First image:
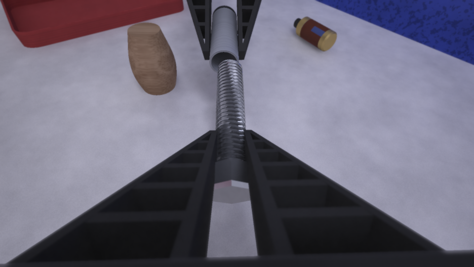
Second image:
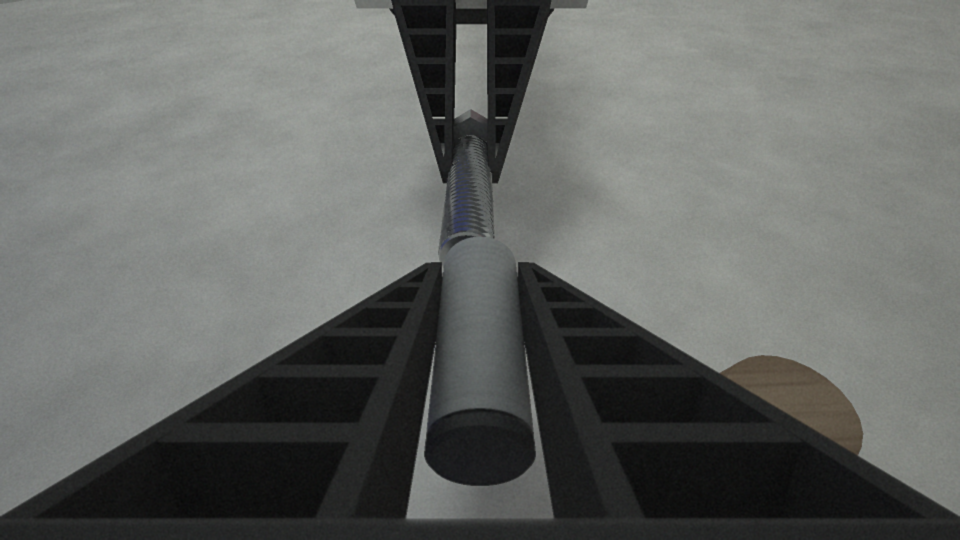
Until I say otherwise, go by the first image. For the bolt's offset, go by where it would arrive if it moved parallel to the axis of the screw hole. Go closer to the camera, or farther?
Closer.

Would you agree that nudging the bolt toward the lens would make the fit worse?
No

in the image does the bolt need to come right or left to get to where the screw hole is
left

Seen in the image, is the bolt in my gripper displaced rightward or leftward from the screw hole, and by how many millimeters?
Rightward, 4.5 mm
